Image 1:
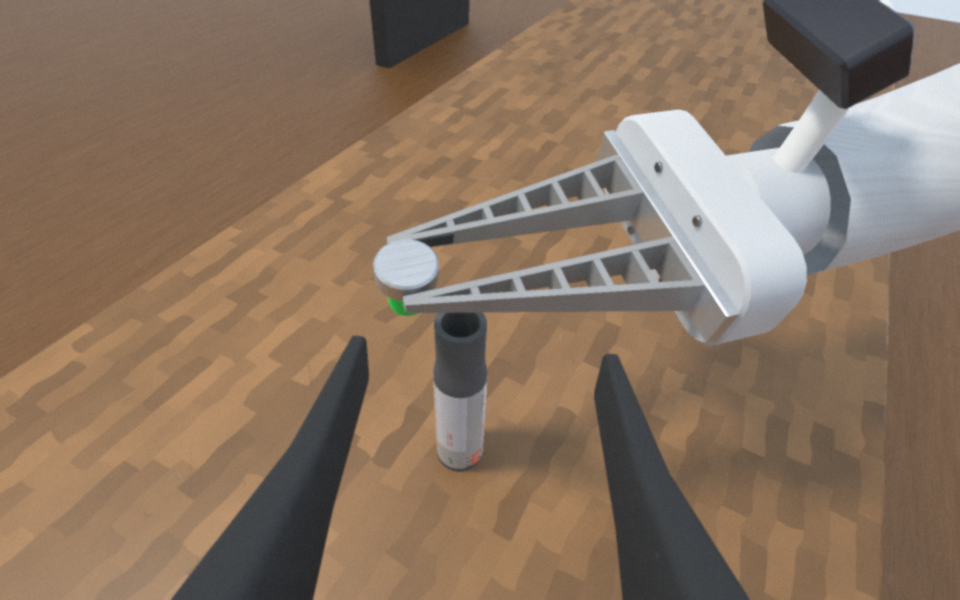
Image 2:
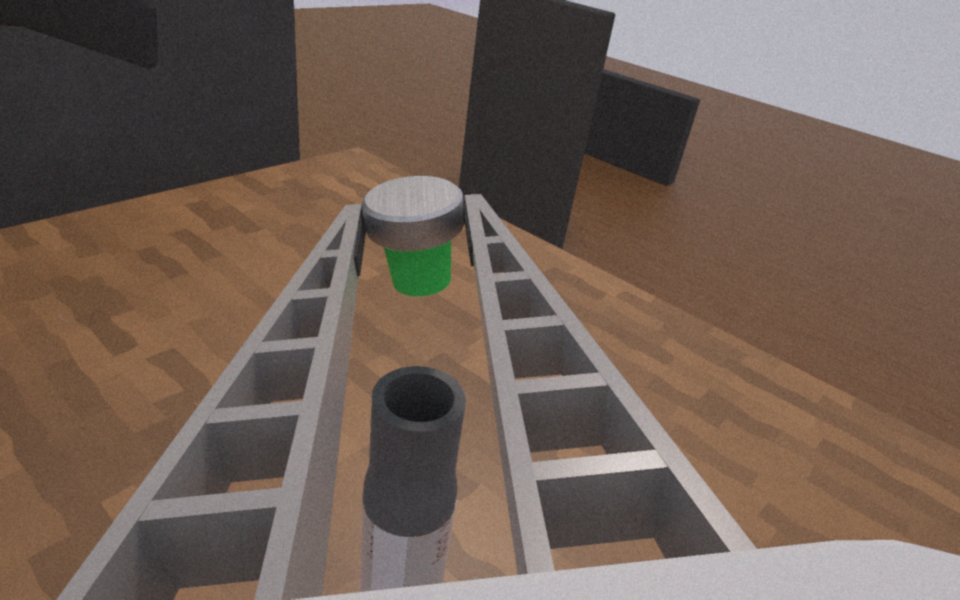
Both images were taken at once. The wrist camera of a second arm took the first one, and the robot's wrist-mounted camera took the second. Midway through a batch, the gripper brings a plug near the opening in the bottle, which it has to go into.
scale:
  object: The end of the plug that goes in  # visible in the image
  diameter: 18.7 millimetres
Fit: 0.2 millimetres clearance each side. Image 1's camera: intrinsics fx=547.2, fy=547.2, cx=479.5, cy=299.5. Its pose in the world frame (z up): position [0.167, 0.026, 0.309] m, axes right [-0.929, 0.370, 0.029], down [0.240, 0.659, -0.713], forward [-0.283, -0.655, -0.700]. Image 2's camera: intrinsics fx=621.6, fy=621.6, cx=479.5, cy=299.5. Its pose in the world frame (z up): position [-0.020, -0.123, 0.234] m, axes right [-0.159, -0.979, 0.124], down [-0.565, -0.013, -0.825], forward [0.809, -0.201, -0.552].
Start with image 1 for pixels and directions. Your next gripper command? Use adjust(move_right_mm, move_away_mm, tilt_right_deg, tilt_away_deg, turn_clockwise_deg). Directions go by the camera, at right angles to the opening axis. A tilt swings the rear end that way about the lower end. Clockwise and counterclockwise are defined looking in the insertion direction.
adjust(23.6, 5.8, -2, 10, 0)
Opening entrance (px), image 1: [460, 322]
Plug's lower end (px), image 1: [408, 300]
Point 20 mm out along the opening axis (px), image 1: [460, 292]
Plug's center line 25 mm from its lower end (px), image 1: [406, 264]
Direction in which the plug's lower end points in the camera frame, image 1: [-0.08, 0.59, 0.81]
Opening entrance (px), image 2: [419, 396]
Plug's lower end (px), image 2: [422, 280]
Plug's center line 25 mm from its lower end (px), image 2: [412, 199]
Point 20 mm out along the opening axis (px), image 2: [424, 338]
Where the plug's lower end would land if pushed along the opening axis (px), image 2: [416, 341]
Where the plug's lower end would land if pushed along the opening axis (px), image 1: [410, 334]
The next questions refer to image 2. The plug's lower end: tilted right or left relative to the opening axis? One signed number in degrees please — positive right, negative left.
9.9
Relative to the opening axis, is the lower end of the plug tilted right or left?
Right
